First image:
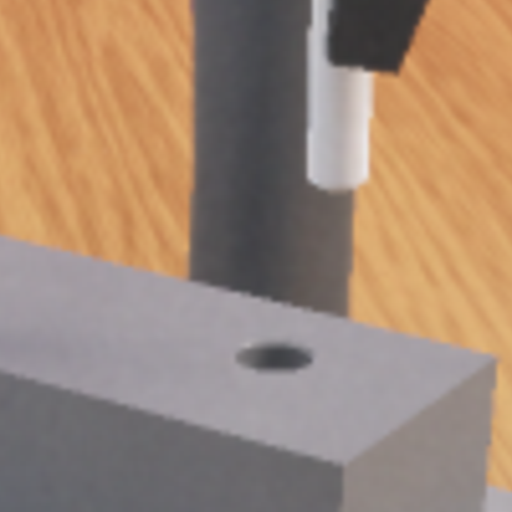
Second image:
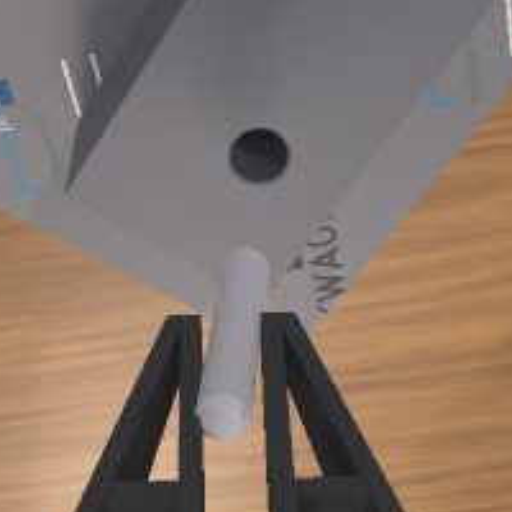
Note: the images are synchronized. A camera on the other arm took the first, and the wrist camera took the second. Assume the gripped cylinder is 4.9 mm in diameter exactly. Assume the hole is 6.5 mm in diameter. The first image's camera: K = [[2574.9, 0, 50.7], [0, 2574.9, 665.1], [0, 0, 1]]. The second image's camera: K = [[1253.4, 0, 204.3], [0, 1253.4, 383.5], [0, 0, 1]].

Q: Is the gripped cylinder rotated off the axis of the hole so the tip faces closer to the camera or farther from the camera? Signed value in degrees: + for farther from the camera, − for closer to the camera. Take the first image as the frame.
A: 6.1
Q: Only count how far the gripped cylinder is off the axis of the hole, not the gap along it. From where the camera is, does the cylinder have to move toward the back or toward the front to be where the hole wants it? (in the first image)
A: back
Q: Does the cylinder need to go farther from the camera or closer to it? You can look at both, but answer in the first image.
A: Farther from the camera, by 1.5 mm.
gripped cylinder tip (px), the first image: (337, 182)
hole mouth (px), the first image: (273, 355)
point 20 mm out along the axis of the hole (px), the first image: (284, 126)
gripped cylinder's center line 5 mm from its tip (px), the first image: (339, 124)
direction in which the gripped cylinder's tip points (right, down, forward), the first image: [0.03, 0.82, 0.58]
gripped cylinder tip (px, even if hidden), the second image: (246, 265)
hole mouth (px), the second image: (259, 156)
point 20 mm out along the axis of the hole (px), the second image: (266, 248)
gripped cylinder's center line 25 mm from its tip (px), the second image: (224, 406)
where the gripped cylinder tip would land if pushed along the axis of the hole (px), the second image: (242, 192)
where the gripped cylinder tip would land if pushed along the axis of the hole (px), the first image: (326, 364)
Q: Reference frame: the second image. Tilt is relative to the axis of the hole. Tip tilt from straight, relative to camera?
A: 2.3° away from the camera.
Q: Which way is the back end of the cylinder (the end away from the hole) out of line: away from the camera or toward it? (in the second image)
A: Toward it
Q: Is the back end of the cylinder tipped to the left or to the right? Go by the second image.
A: left
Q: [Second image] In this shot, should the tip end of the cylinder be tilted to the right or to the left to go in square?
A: It should be tilted to the left.
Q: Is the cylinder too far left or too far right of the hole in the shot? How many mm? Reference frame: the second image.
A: Left, 2.1 mm
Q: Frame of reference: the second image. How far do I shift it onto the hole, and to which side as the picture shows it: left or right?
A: 2.1 mm to the right
